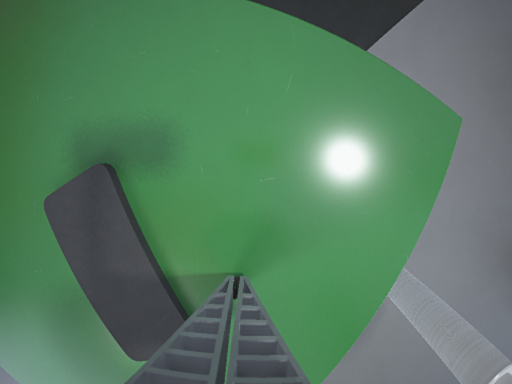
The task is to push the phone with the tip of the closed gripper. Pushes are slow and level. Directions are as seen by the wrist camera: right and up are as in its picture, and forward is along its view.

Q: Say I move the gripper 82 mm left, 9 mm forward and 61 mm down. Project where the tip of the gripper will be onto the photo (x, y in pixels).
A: [145, 336]

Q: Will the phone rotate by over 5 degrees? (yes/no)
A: yes

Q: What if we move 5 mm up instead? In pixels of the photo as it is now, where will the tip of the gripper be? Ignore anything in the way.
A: [237, 274]
